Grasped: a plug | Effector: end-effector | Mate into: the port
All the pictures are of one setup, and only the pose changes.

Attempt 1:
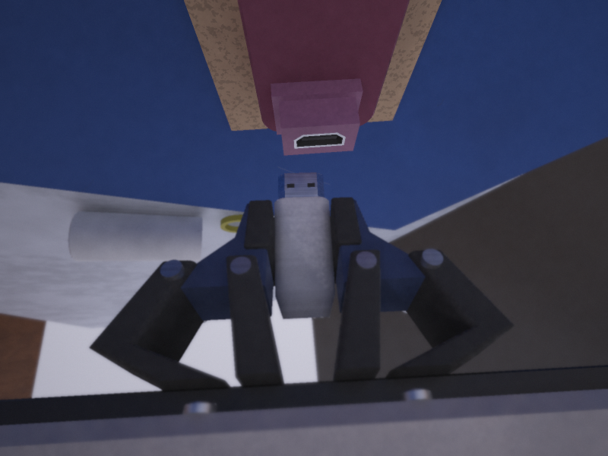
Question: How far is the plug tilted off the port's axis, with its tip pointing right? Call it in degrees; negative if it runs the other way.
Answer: 3

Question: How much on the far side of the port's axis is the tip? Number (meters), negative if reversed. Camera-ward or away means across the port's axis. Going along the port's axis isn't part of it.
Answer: 0.0022
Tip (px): [300, 176]
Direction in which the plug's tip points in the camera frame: [-0.05, -0.95, 0.30]

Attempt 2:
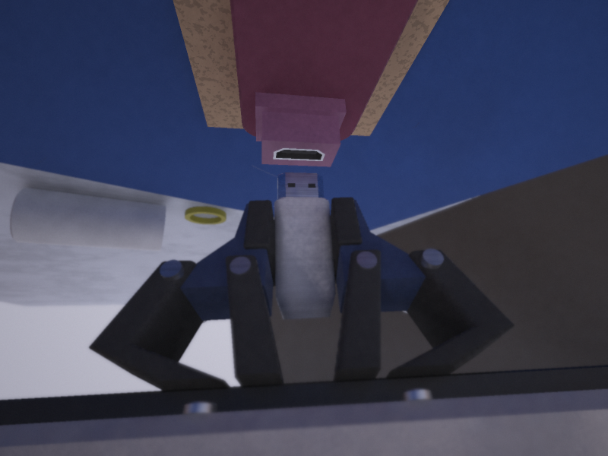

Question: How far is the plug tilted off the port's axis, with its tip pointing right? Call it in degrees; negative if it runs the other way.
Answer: 0

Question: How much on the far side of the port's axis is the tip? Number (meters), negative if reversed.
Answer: 0.0000
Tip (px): [300, 175]
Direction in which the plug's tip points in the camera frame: [-0.05, -0.96, 0.29]

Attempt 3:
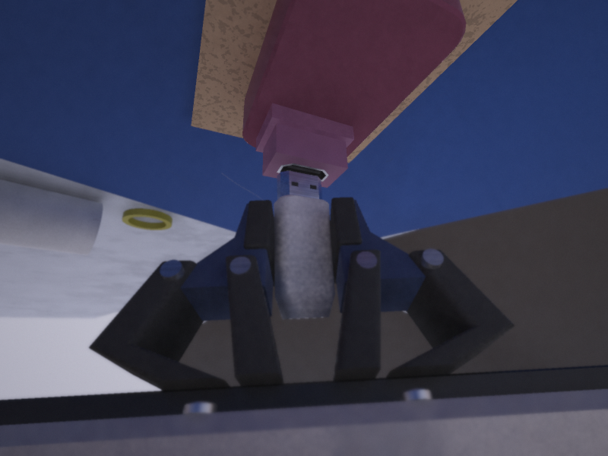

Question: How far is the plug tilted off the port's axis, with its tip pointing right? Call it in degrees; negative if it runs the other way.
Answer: -1

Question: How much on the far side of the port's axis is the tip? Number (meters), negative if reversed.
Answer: -0.0011
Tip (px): [300, 176]
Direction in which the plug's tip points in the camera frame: [-0.05, -0.95, 0.30]

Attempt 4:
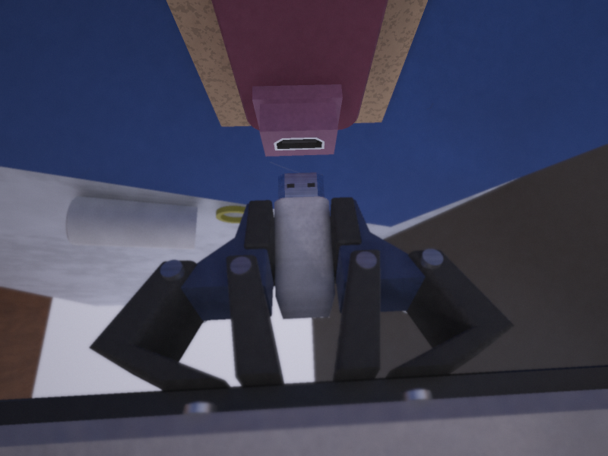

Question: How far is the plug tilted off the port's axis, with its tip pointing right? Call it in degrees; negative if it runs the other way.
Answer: 0

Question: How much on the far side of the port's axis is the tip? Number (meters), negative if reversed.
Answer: 0.0000
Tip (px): [300, 176]
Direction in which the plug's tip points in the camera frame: [-0.05, -0.95, 0.30]

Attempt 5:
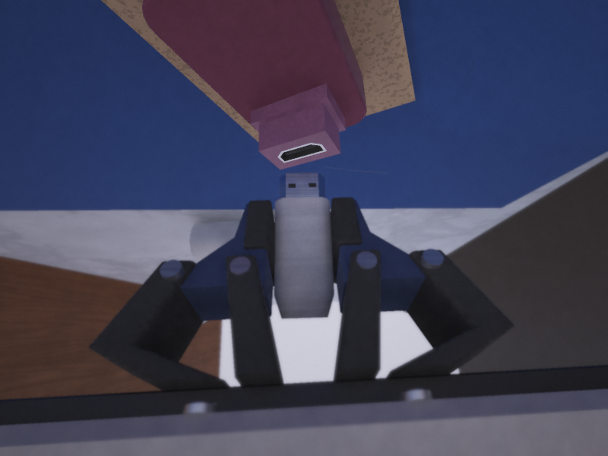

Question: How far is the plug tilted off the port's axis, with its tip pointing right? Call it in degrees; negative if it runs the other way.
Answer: 1

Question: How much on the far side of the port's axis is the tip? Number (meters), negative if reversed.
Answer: -0.0032
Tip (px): [302, 176]
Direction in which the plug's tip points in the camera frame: [-0.03, -0.95, 0.30]

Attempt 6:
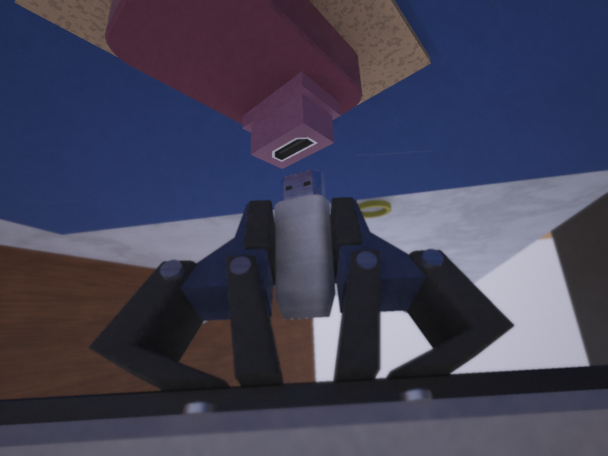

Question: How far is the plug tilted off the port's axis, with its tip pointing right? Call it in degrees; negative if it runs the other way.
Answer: 0

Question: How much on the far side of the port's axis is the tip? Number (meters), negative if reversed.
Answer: 0.0005
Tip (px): [300, 176]
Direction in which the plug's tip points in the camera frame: [-0.05, -0.95, 0.30]

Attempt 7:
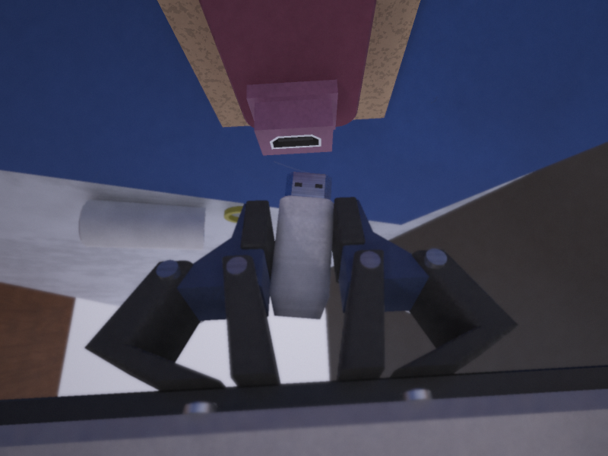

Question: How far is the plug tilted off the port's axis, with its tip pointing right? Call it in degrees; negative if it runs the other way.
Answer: 7

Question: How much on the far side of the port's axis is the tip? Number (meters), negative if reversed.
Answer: 0.0015
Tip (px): [309, 176]
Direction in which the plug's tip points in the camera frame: [0.07, -0.95, 0.30]

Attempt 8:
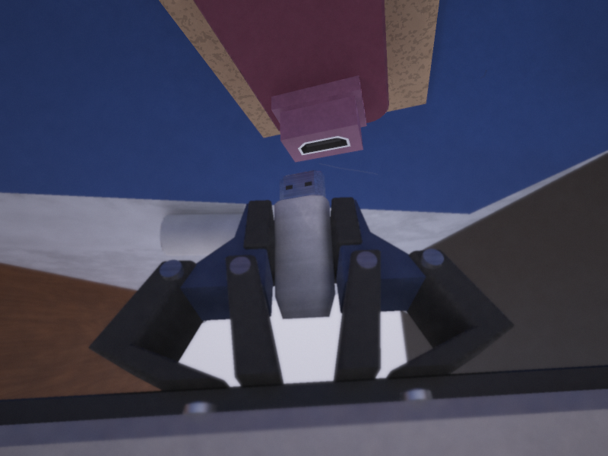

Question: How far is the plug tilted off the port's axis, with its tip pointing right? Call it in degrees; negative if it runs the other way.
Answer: 0

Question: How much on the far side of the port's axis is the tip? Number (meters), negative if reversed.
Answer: 0.0015
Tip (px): [300, 176]
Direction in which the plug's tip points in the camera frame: [-0.05, -0.95, 0.30]
